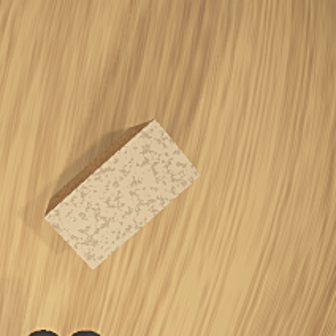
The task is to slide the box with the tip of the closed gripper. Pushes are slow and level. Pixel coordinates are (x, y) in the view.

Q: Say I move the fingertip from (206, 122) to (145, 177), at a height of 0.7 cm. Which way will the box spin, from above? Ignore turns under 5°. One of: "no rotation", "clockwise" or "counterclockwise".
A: clockwise
